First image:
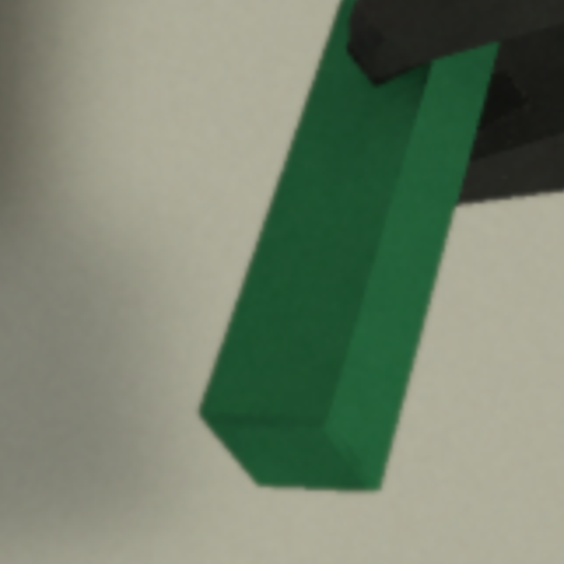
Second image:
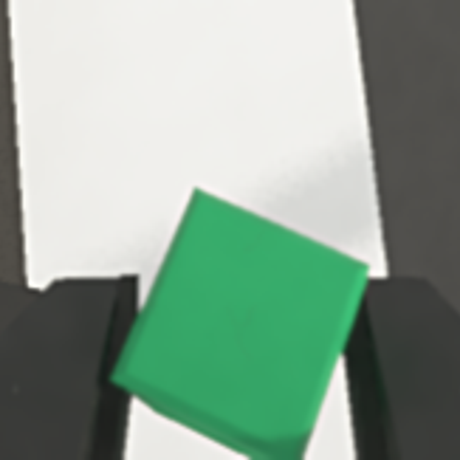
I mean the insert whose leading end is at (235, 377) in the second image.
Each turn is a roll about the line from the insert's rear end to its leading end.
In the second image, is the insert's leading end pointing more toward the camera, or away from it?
away

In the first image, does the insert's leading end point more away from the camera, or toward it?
toward

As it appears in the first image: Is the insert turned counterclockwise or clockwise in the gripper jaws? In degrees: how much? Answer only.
23.1° counterclockwise
